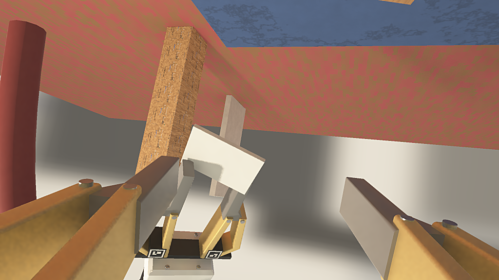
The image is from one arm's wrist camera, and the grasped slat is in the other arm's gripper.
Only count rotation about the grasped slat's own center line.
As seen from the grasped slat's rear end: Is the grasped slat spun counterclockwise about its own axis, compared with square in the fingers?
yes
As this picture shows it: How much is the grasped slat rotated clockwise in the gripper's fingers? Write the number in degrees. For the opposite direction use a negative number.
27
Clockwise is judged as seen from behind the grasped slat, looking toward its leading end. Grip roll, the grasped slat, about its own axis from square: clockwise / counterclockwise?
counterclockwise
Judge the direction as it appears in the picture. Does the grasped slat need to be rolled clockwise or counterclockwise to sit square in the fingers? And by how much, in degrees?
27 deg counterclockwise
